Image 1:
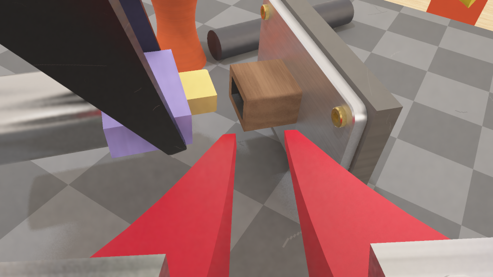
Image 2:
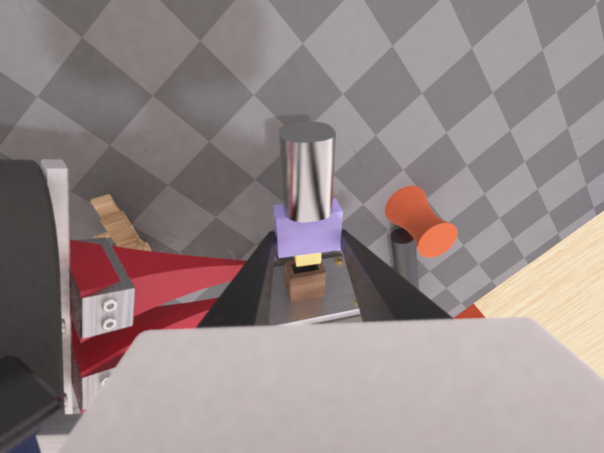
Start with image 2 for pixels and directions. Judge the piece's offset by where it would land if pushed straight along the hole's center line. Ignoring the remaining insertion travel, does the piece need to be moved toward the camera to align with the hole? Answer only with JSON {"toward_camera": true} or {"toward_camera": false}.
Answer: {"toward_camera": false}
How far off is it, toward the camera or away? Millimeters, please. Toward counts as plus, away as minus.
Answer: +4.9 mm
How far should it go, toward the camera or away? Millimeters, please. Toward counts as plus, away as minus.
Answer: -4.9 mm
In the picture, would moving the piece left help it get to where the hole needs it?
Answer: Yes
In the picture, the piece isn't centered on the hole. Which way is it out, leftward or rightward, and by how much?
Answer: Rightward, 1.2 mm
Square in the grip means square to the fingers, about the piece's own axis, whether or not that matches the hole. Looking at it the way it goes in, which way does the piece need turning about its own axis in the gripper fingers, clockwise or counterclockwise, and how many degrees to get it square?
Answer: 9° clockwise
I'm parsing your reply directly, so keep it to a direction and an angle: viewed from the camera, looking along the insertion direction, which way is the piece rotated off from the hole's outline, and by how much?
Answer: clockwise 4°
